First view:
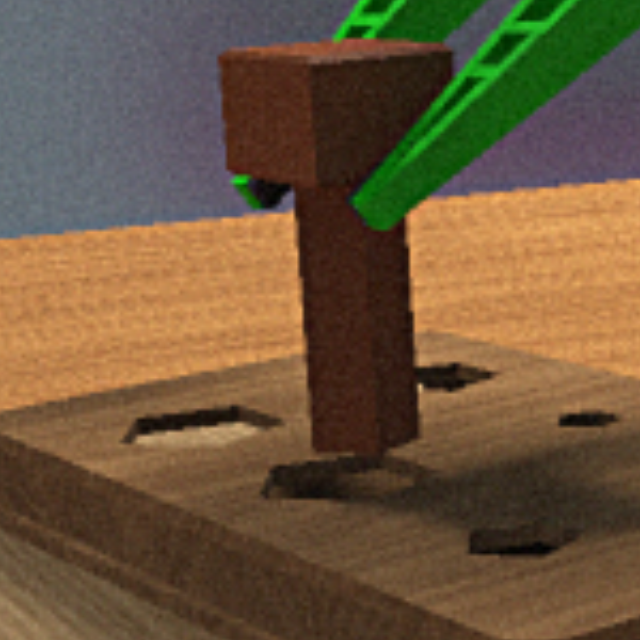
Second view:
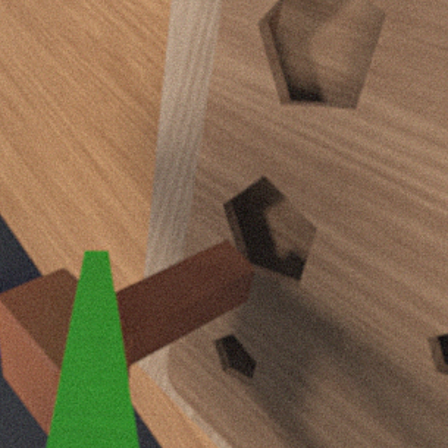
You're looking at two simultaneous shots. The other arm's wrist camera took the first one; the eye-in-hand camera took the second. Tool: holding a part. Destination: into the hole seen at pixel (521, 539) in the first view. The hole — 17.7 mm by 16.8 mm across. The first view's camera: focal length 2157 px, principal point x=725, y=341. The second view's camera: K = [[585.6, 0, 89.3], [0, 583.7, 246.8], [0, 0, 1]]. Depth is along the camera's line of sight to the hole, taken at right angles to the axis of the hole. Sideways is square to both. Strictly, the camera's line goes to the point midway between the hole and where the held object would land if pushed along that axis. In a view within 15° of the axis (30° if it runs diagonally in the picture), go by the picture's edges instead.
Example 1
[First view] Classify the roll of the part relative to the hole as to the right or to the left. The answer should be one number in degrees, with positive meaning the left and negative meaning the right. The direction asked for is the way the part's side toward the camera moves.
-1
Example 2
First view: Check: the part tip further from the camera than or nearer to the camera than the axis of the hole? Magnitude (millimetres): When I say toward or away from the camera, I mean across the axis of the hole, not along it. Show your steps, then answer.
The first view: tip at x=362, y=442, hole at x=521, y=539
The second view: tip at x=230, y=270, hole at x=234, y=359
Let g be the gap along the axis, d the offset away from the first view's camera, and s the offset to the right in the first view
s ≈ -22.9 mm
In the first view it looks 16.8 mm out along the axis: 0.95 g + 0.3 d + 0.01 s = 16.8
In the second view it looks -11.9 mm out along the axis: 0.82 g - 0.57 d + 0.06 s = -11.9
Solving: g = 8.3 mm, d = 30.4 mm
Final answer: further, 30.4 mm
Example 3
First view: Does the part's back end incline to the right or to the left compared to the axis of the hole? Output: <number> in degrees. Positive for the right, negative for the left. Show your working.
Tip at x=362, y=442
50 mm back along its center line: x=340, y=124
If it were straight, that would be at x=340, y=124
The difference has a component of 0.0 px to the left
At about 6.66 px/mm, that's 0.0 / 6.66 = 0.0 mm
Its back end leans asin(0.0 / 50) = 0° that way
Final answer: 0
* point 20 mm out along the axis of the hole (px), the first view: x=514, y=406
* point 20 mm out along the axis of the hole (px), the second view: x=185, y=389
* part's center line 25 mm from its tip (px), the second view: x=157, y=307
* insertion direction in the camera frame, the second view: [0.82, -0.34, 0.46]
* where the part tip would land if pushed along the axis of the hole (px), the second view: x=252, y=259
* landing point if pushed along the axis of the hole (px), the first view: x=366, y=492
